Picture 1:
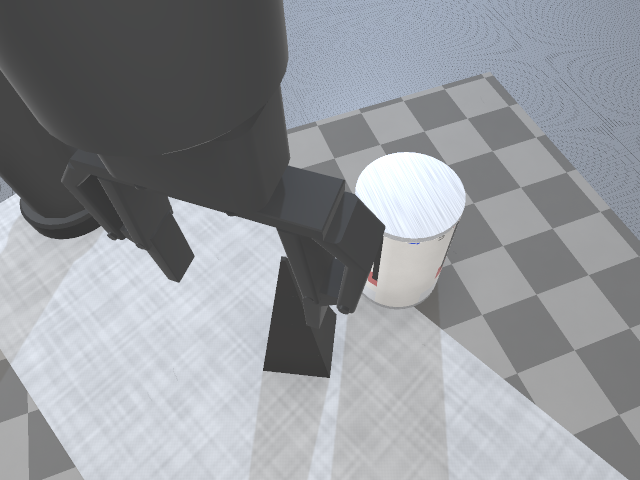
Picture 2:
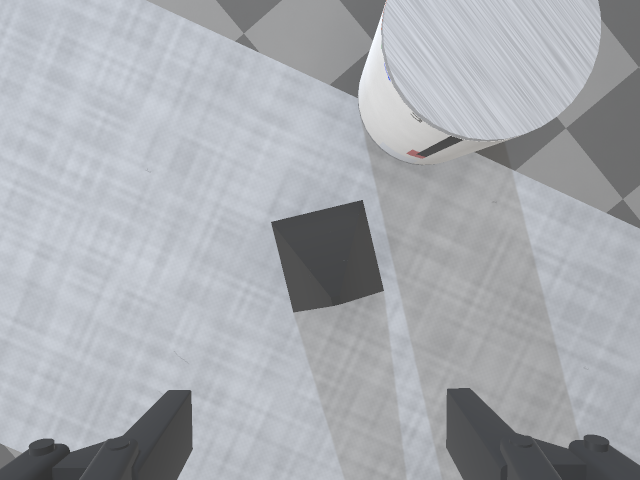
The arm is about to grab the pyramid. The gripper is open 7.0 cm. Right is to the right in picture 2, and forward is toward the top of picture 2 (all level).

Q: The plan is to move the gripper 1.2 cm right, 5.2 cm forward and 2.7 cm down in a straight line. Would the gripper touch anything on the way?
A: No
